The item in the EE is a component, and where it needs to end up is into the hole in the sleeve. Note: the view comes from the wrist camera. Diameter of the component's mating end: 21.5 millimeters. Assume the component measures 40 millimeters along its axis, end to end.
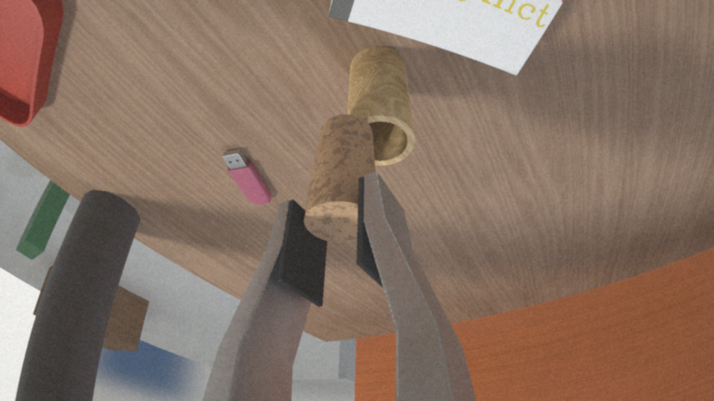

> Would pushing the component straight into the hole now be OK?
Not yet. Move the component 12.9 mm right and 7.6 mm farther from the camera. Then guide it straight in.
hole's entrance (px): (380, 142)
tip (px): (346, 133)
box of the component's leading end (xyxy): [320, 114, 372, 151]
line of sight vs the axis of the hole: 44°
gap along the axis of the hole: 3.7 mm
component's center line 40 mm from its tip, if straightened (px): (341, 223)
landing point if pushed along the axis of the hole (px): (346, 127)
